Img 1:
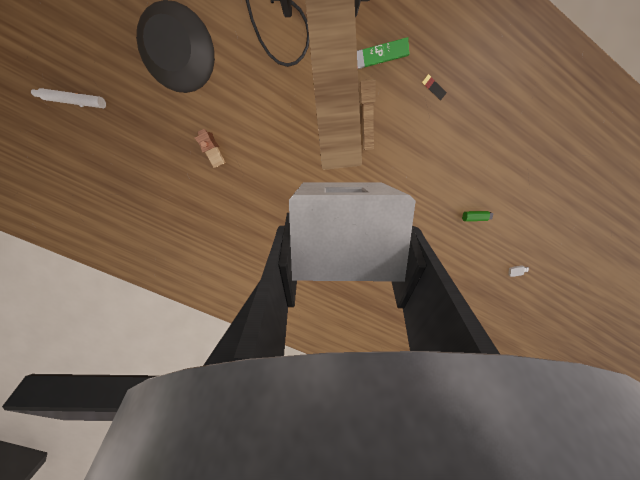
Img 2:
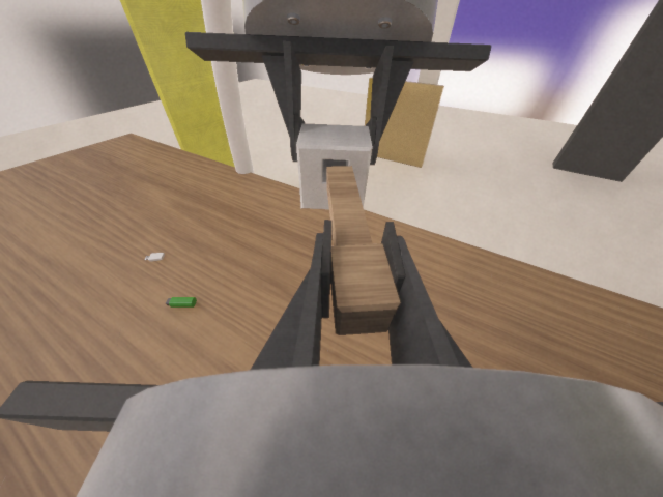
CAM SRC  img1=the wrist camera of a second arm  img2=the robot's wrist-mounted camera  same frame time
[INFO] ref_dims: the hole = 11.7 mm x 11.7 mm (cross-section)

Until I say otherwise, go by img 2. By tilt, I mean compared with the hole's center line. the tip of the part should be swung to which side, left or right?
right
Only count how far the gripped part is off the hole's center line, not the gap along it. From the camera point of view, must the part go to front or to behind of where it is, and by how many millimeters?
To behind, 1.4 mm
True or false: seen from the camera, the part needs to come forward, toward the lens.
False
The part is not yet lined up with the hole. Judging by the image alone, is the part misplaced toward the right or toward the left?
Toward the right
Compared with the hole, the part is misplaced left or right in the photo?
Right
